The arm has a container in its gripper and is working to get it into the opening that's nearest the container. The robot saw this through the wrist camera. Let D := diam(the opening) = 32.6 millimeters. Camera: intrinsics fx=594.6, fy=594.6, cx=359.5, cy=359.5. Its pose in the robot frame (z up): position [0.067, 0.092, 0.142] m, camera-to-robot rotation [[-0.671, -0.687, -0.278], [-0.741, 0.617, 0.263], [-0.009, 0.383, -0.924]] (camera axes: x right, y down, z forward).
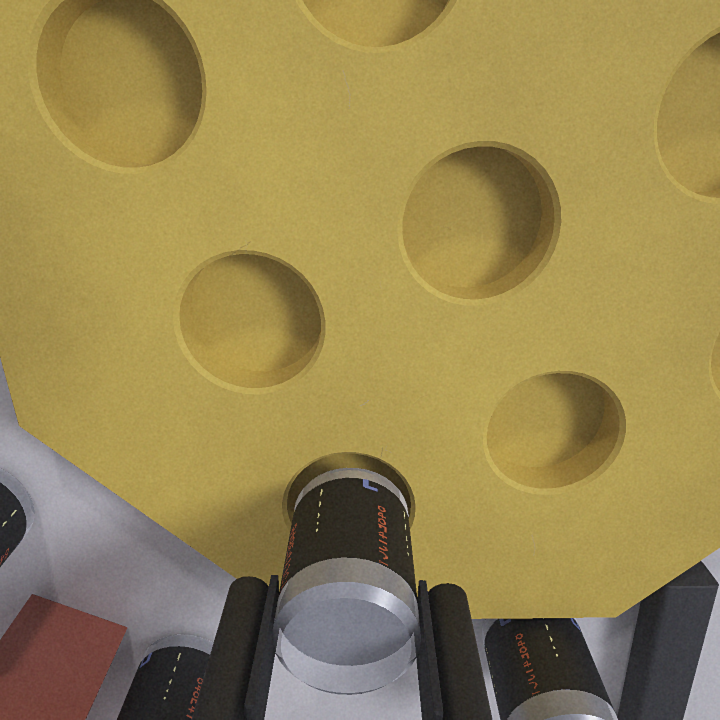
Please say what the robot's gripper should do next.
It's lined up and straight, so guide it straight in.

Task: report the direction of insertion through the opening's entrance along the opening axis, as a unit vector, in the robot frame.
[0.00, 0.00, -1.00]

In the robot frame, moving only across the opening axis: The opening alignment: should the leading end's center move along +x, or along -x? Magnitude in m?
+x, 0.0008 m

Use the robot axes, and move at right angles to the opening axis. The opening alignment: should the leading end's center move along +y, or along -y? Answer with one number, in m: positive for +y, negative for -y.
0.0001

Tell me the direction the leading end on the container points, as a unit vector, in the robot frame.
[0.00, 0.00, -1.00]

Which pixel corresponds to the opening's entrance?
[348, 509]

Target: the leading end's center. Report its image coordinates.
[351, 511]

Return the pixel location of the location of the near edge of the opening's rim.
[350, 455]

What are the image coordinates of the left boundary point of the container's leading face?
[302, 509]

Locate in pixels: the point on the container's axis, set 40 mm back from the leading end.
[346, 636]

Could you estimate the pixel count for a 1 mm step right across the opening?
3.8

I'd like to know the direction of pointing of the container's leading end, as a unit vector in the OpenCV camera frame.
[0.01, -0.38, 0.92]

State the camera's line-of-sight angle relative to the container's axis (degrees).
37 degrees

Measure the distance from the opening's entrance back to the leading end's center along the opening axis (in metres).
0.0002 m

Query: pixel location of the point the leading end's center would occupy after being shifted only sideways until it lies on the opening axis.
[348, 509]

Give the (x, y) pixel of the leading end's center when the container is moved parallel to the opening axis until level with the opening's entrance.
[351, 511]
